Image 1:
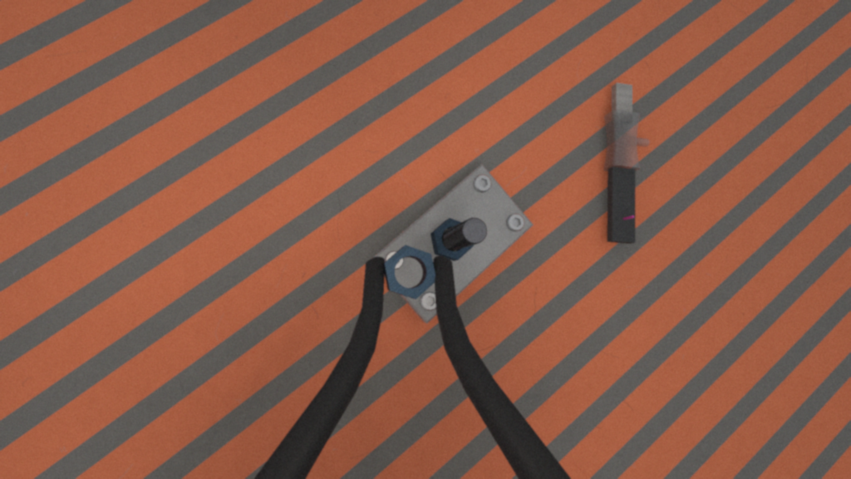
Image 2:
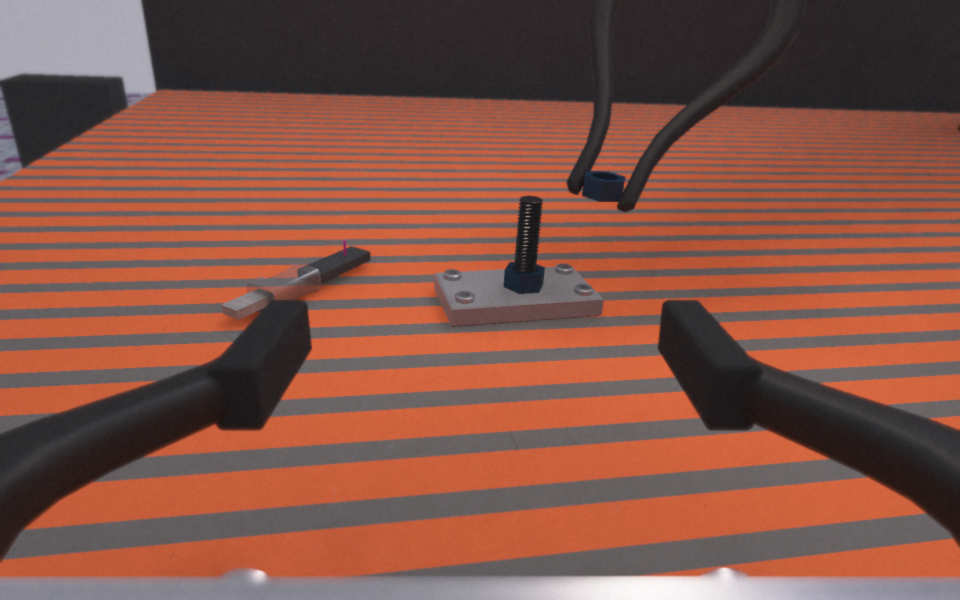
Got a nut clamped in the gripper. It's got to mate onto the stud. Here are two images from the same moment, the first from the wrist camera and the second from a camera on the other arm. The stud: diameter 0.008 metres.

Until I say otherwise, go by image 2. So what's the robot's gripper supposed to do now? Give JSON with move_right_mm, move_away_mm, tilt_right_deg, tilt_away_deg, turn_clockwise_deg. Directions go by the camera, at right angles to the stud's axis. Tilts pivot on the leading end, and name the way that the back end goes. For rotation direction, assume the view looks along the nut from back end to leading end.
{"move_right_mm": -23.1, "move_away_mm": -5.6, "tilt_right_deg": -2, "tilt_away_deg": 0, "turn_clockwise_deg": 0}
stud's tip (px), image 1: (474, 230)
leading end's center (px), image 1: (407, 272)
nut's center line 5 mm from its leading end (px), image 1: (409, 272)
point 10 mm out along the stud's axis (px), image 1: (485, 226)
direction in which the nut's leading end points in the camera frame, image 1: [-0.16, 0.10, 0.98]
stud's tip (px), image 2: (531, 198)
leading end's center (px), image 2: (601, 196)
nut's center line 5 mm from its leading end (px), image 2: (604, 181)
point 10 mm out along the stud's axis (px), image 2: (534, 168)
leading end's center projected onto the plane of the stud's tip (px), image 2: (601, 200)
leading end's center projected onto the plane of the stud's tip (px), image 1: (406, 272)
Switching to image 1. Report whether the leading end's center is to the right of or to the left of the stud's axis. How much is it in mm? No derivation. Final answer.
left, 20 mm
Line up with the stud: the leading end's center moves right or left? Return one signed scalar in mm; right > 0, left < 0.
+20
